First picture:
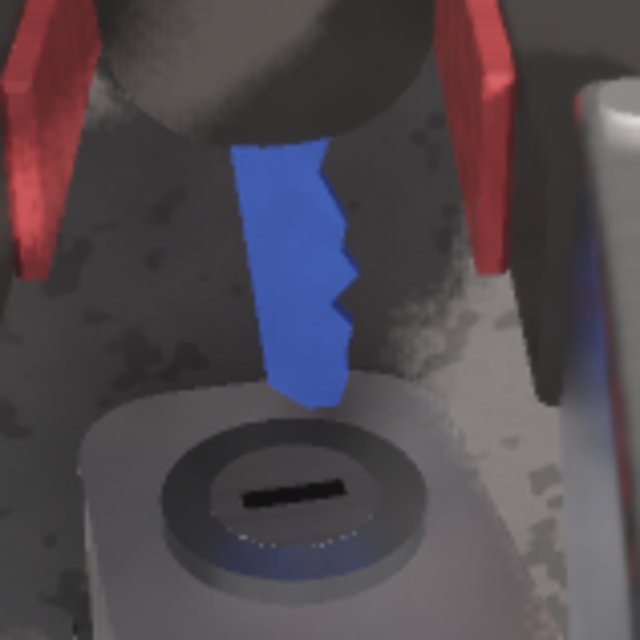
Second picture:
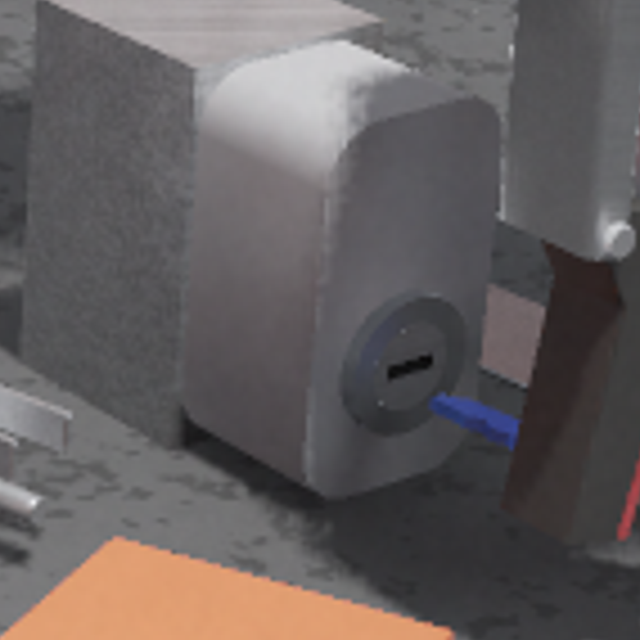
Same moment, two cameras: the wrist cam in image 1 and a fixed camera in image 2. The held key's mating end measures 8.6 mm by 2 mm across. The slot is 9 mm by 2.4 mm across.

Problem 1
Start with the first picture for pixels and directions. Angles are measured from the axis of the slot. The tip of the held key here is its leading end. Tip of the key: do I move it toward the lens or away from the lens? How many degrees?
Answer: Toward the lens, 2°

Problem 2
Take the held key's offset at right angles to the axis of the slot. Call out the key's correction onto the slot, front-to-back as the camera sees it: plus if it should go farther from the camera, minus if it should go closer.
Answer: -2.1 mm

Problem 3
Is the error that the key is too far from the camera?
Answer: Yes

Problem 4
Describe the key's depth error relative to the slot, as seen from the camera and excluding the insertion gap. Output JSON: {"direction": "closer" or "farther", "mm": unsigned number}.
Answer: {"direction": "farther", "mm": 2.1}

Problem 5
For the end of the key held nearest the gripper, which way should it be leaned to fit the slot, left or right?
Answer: right

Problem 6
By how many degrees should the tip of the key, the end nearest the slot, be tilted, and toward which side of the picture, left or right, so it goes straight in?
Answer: 6° to the left

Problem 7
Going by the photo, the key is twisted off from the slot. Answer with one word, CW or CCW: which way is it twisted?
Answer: CW

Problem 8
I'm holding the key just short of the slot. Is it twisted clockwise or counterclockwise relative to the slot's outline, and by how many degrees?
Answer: Clockwise, 12 degrees.

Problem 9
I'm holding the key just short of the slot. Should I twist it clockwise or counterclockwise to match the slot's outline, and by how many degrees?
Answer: Counterclockwise, 12 degrees.

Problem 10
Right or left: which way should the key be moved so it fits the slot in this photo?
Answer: left

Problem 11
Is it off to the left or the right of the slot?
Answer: right

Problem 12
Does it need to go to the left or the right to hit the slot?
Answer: left
